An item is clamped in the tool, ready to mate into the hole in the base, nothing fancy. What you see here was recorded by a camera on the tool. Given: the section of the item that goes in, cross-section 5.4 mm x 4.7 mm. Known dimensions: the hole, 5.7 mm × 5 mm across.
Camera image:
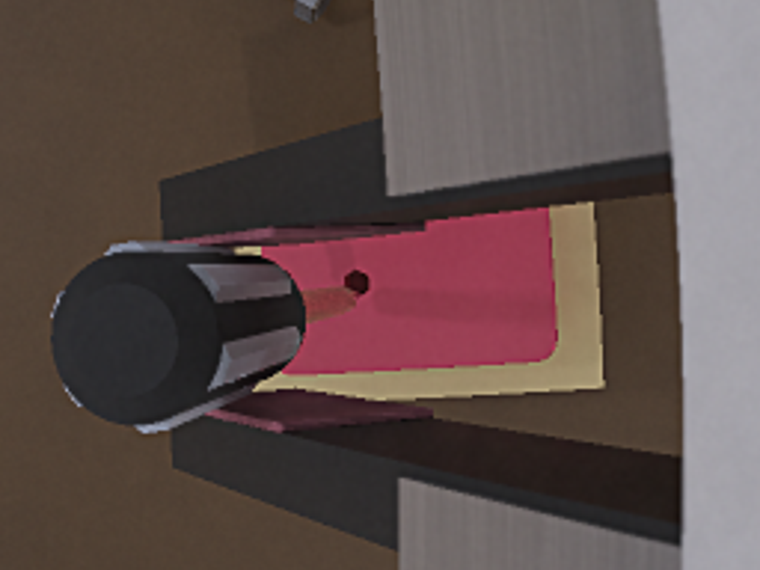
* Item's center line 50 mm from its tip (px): [294, 309]

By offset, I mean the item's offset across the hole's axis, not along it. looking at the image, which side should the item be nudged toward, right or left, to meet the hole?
right

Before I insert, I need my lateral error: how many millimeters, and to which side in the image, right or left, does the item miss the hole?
1.6 mm, left
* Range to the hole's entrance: 25.5 cm
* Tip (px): [343, 299]

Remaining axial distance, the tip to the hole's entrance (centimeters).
Unclear from nearly end-on: probably 0.00 to 1.30 cm. A look from the side would help.

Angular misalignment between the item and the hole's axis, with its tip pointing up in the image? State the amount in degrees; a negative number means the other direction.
-6

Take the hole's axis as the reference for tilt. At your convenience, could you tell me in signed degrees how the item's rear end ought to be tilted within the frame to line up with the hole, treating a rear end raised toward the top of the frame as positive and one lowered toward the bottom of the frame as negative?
-6°
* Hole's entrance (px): [356, 283]
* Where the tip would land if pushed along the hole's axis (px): [348, 295]
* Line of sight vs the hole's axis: 10°

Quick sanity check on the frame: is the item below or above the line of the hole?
Below

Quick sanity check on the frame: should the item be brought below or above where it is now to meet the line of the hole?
Above

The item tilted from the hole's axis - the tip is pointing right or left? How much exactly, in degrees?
Right, 1°
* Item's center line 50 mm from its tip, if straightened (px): [296, 340]
